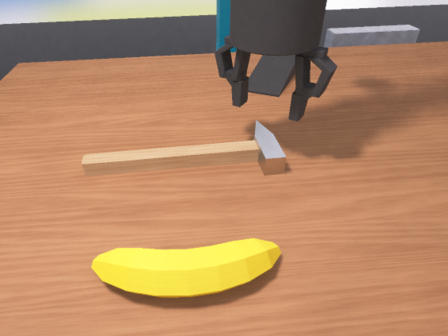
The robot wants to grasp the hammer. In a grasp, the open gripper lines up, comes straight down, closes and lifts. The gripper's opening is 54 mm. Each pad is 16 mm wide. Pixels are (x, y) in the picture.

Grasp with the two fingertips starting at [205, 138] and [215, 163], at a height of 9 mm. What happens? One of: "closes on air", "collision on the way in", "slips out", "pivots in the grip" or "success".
success
